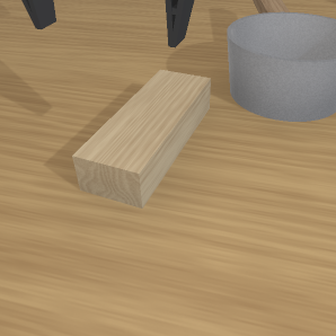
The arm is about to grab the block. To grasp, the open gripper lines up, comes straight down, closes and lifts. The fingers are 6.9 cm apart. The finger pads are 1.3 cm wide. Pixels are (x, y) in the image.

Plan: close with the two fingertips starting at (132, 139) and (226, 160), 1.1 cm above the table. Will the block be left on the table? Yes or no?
Yes
